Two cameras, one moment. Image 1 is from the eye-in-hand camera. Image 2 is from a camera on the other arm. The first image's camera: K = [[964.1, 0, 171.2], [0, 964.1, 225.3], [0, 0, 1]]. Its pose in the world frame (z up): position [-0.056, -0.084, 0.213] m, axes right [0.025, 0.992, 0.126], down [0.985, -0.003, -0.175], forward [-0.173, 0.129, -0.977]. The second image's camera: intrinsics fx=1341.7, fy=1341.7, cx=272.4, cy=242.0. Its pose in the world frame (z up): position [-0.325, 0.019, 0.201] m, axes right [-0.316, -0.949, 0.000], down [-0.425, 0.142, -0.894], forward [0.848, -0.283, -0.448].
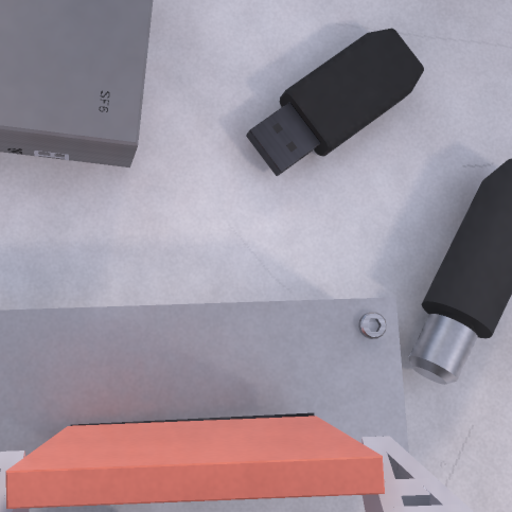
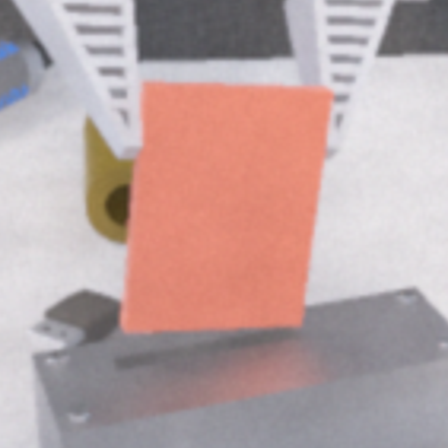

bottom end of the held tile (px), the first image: (192, 433)
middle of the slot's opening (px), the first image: (195, 434)
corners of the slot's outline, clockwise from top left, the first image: (70, 424), (314, 412), (316, 443), (71, 456)
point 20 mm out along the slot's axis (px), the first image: (213, 438)
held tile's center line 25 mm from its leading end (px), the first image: (193, 448)
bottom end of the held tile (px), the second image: (212, 325)
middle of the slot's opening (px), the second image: (206, 347)
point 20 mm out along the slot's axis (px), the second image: (204, 276)
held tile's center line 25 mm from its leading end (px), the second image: (223, 230)
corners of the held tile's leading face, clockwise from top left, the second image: (120, 325), (295, 318), (301, 325), (124, 333)
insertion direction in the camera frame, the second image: [0.00, 0.89, 0.45]
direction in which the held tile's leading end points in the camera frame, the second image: [-0.12, 0.93, 0.35]
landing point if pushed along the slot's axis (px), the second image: (213, 347)
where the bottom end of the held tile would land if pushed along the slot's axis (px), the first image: (187, 432)
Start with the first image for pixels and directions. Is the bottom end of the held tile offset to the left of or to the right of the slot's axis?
left
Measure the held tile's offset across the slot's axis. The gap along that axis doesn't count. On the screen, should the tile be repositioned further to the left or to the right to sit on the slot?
It should be repositioned further to the right.
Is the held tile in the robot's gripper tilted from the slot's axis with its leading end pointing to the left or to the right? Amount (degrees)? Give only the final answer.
8.2° right
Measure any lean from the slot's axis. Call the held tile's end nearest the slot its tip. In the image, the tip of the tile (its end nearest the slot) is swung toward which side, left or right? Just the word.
right
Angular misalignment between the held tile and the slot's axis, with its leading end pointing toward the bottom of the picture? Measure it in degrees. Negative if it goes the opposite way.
-3.4
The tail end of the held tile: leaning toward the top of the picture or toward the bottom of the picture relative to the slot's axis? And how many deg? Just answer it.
3.4° down
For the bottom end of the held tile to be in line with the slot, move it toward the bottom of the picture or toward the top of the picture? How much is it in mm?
0.4 mm down
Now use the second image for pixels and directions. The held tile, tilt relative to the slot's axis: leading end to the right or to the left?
left
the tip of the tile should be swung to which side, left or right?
right
